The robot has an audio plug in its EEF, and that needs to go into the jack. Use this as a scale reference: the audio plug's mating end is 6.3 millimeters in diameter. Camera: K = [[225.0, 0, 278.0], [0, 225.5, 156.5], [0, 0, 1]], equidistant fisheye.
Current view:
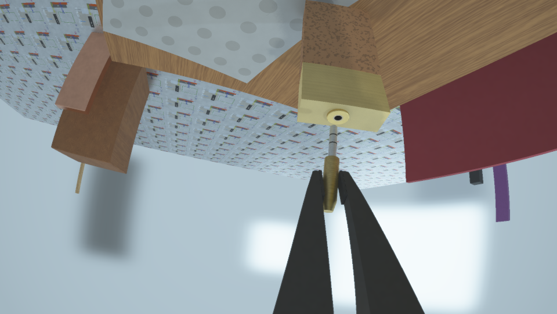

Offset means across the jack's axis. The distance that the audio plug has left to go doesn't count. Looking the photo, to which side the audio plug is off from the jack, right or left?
Left
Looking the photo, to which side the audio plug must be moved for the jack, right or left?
Right
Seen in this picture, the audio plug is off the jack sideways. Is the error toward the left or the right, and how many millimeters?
Toward the left, 4.0 mm
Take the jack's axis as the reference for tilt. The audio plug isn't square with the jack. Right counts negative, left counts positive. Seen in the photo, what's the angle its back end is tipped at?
4°
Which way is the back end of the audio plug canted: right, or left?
It's canted left.
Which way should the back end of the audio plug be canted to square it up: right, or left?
It should be canted right.
